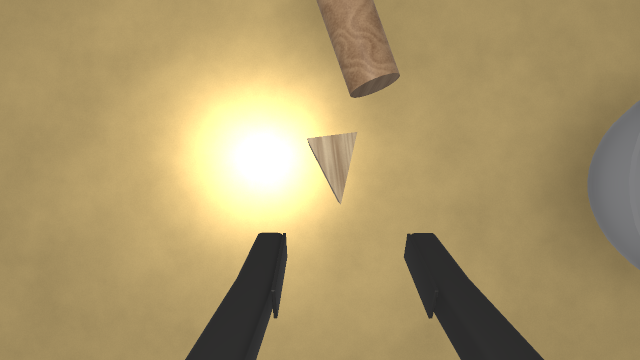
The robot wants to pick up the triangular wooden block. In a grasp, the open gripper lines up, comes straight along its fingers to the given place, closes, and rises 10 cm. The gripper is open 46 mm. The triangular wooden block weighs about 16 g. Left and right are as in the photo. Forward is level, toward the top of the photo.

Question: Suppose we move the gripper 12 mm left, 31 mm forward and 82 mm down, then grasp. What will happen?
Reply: It's held firmly, and lifts cleanly.
